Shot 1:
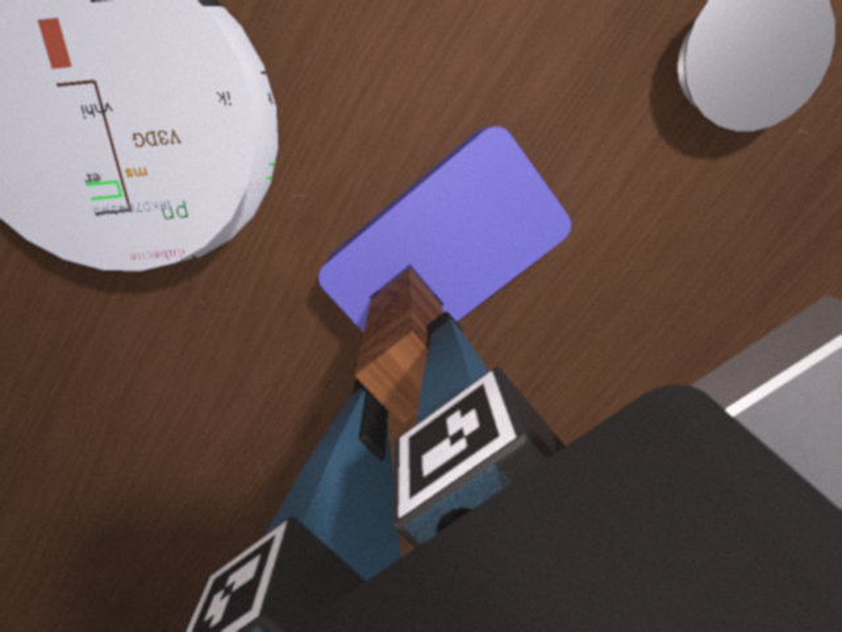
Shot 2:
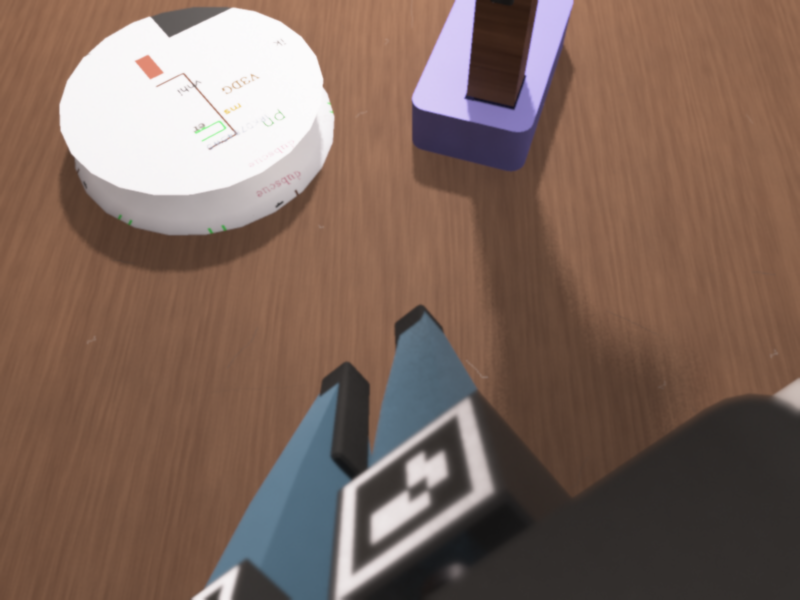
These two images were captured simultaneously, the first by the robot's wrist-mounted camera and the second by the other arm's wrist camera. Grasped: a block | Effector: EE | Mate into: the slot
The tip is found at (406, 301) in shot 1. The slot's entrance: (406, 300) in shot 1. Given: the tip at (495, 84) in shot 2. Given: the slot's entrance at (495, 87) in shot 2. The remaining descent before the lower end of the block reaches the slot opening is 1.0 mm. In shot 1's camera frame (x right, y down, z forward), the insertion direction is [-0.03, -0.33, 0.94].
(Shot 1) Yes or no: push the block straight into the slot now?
Yes. It's lined up and straight, so push it straight in.
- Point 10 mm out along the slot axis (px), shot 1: (406, 310)
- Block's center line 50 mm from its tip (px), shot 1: (406, 361)
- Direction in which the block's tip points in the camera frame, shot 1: [-0.03, -0.33, 0.94]
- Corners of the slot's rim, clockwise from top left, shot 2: (477, 64), (526, 75), (514, 110), (463, 98)
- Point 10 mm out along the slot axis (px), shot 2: (498, 65)
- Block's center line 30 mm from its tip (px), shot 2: (505, 15)
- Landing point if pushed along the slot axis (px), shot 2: (495, 87)
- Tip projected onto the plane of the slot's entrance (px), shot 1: (406, 300)
